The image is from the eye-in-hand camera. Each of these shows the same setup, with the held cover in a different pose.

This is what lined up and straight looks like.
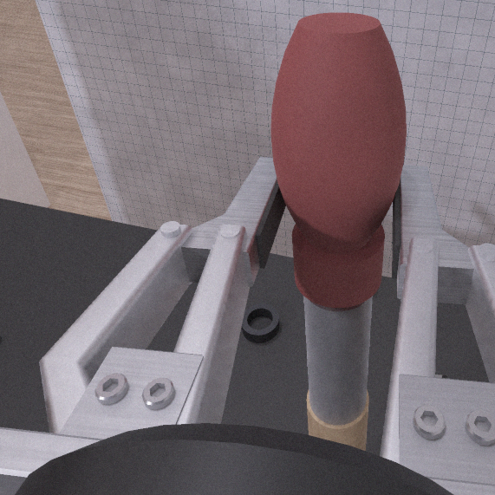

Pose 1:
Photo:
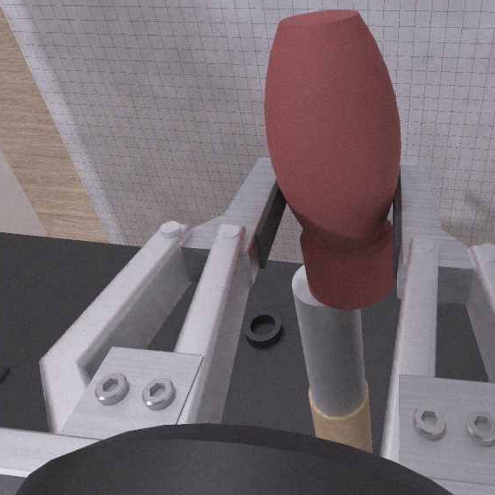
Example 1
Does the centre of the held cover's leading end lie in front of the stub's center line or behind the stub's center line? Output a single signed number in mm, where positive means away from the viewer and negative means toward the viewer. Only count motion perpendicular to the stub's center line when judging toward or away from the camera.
-9.6
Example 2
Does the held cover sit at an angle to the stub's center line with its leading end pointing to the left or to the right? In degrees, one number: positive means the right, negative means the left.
2
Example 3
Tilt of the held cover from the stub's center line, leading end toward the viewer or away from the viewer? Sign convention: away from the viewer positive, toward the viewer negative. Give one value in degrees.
-5
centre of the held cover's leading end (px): (352, 278)
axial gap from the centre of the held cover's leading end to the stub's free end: 9.2 mm

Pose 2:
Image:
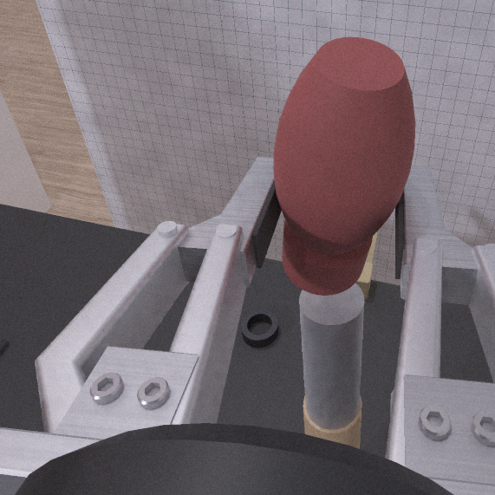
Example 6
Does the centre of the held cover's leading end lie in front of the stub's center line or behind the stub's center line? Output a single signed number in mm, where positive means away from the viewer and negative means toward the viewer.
4.5
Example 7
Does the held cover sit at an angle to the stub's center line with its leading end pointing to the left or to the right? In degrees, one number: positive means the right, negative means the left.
-6
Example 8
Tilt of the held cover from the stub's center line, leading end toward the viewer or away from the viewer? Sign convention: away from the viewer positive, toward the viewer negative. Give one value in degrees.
17
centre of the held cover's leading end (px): (323, 258)
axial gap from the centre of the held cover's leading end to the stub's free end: 16.3 mm

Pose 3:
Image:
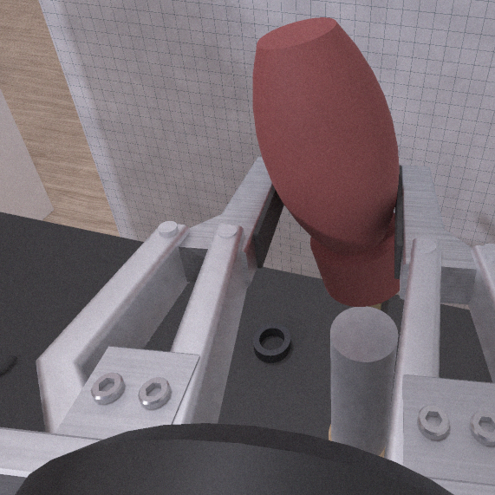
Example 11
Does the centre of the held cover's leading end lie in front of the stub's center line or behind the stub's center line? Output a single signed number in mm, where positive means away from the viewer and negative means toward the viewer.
6.7
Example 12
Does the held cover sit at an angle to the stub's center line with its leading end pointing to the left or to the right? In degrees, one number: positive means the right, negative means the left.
13
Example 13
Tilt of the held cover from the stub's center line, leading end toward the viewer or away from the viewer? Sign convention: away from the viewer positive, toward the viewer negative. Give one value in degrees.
3
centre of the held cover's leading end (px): (366, 272)
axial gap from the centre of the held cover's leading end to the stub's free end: 22.8 mm

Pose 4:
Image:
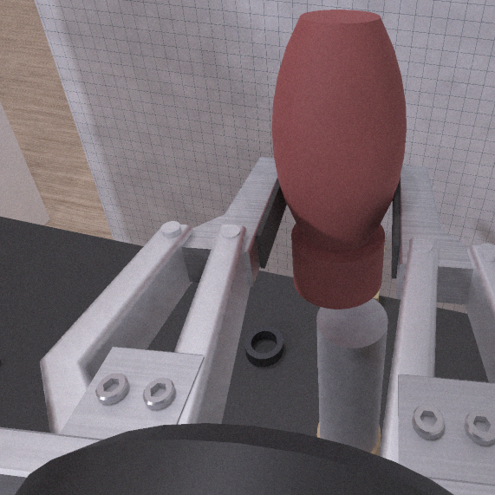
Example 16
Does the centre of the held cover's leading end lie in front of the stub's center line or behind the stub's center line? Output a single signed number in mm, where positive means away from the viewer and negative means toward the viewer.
5.8
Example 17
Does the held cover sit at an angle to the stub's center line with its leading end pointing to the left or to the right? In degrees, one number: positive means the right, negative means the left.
0
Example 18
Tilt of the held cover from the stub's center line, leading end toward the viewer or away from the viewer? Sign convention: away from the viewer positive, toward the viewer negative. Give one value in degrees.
-2
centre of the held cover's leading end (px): (337, 277)
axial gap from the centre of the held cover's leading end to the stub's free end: 13.1 mm

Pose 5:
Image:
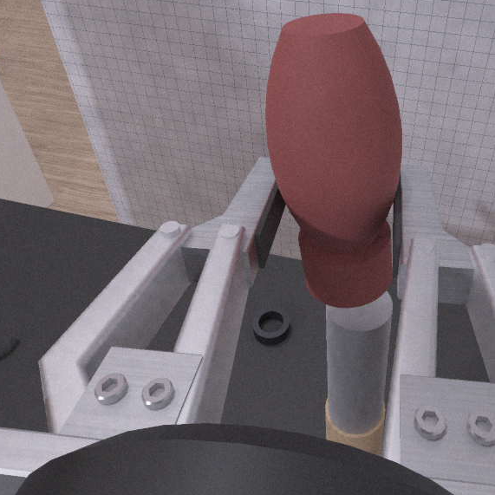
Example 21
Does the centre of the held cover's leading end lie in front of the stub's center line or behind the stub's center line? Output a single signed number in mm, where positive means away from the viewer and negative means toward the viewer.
-1.3
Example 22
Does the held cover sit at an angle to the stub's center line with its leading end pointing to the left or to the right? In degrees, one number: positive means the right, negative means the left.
5
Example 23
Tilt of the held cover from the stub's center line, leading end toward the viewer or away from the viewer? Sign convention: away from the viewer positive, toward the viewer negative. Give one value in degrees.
-1
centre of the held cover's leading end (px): (348, 274)
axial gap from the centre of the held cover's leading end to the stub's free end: 15.7 mm

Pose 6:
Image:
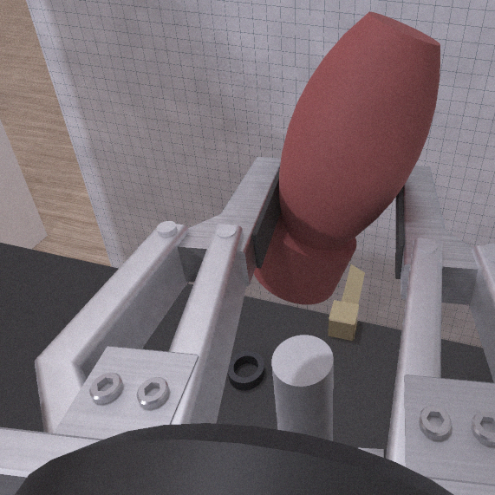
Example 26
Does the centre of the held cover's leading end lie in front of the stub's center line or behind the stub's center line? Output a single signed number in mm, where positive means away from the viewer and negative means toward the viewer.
-4.5
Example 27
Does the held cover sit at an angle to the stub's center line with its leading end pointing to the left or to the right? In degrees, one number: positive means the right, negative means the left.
-22
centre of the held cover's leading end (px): (294, 271)
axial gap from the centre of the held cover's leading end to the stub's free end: 49.1 mm

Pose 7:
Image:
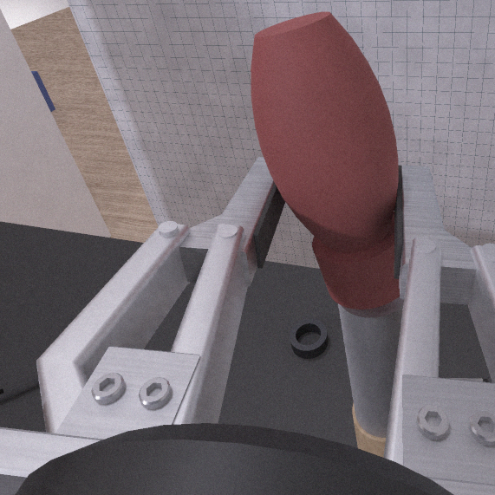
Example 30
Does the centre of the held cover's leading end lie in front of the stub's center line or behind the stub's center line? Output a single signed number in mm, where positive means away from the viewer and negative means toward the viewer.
0.1
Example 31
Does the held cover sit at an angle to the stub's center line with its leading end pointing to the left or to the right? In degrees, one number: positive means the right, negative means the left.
9
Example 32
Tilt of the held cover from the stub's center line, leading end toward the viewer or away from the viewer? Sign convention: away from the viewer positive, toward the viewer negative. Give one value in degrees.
-3
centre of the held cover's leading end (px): (370, 277)
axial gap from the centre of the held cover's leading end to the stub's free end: 6.0 mm
